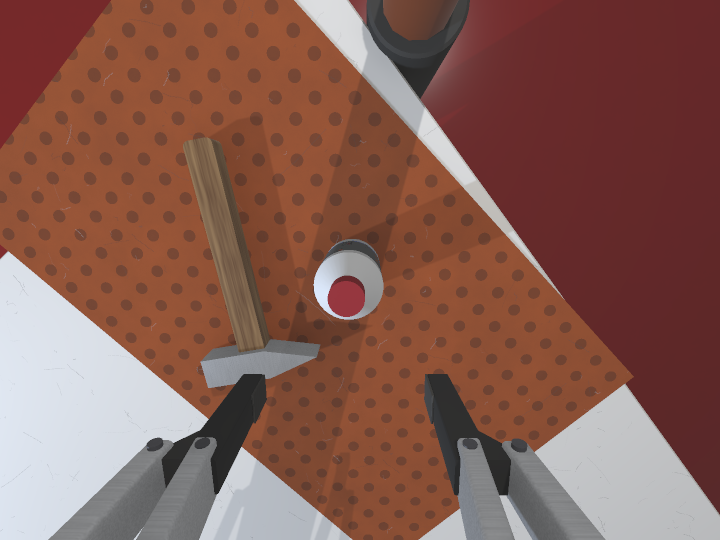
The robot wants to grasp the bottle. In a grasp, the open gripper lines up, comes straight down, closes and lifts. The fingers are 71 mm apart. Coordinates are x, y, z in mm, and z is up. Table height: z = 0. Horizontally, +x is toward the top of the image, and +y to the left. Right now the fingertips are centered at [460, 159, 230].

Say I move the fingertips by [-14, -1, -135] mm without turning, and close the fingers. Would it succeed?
No.

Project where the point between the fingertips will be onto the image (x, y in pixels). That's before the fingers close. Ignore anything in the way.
[355, 314]
